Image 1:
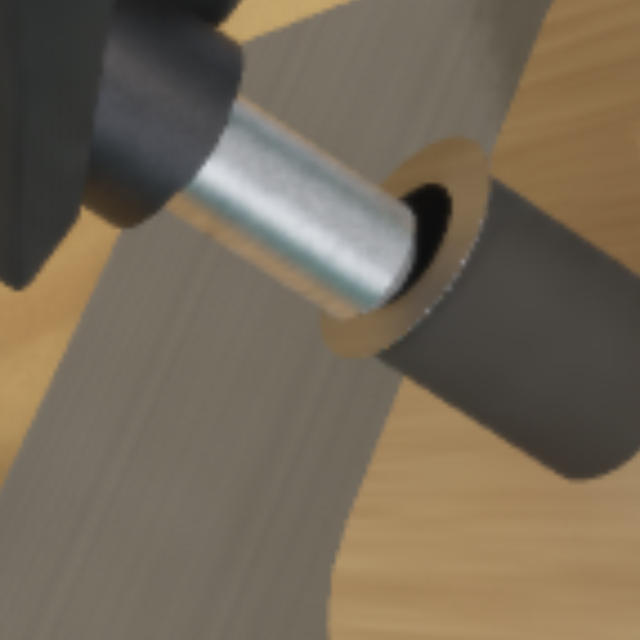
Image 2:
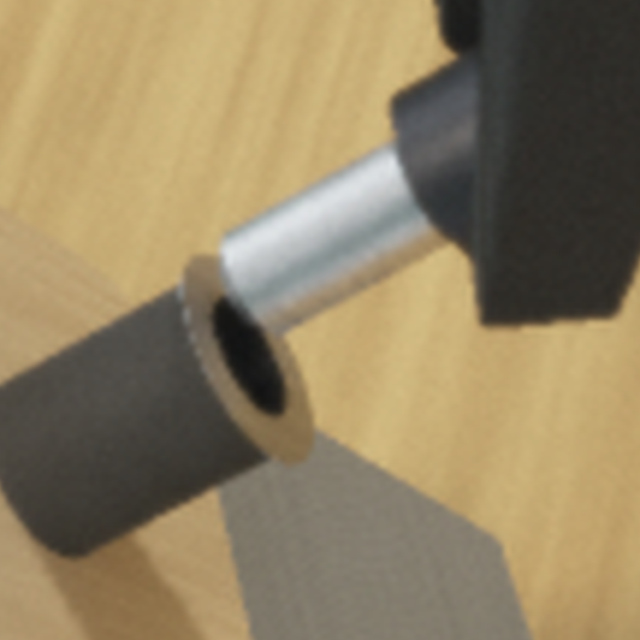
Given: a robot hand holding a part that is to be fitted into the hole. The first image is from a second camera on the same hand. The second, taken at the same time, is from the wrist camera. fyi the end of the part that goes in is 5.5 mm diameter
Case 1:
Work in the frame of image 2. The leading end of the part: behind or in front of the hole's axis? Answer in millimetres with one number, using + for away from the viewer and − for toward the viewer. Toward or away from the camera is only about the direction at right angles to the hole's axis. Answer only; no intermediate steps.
0
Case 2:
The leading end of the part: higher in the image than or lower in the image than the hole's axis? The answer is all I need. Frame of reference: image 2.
Higher
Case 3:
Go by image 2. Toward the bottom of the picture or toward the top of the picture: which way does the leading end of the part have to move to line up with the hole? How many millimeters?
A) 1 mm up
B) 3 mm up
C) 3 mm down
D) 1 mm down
C
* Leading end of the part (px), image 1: (384, 270)
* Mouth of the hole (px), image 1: (402, 246)
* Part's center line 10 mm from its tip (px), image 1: (193, 145)
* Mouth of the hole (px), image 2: (249, 357)
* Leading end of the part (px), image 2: (241, 290)
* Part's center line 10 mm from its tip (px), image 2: (422, 190)
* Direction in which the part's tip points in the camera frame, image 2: [-0.84, 0.49, 0.23]
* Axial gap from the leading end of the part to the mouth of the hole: 1 mm
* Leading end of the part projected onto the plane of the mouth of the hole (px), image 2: (217, 303)
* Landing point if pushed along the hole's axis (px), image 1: (410, 287)
